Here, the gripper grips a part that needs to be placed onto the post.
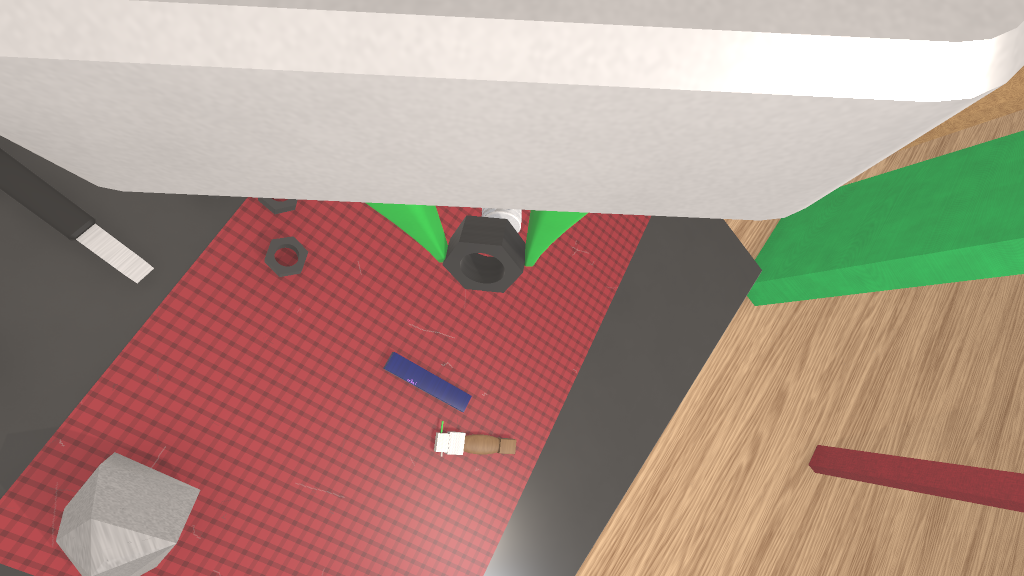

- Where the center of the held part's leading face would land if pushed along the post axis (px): [489, 226]
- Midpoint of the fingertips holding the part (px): [486, 256]
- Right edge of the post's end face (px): [519, 227]
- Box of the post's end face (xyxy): [482, 213, 519, 238]
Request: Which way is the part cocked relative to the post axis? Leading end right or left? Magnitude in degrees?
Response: Right, 6.6 degrees
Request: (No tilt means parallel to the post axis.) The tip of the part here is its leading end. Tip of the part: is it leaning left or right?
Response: Right.
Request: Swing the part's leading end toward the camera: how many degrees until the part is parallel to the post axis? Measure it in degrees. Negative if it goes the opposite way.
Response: 3.9
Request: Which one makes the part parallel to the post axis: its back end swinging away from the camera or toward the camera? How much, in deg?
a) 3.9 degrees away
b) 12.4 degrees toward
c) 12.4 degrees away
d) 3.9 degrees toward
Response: a
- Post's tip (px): [500, 226]
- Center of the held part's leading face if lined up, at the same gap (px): [500, 241]
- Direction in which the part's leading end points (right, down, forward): [0.14, -0.78, 0.61]
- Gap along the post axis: 7.4 mm
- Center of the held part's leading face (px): [488, 241]
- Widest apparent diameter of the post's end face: 38 px
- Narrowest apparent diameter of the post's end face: 25 px
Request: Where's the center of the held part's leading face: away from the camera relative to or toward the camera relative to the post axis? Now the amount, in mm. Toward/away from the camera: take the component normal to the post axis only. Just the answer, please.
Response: Away, 0.7 mm
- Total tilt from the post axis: 7.7 degrees
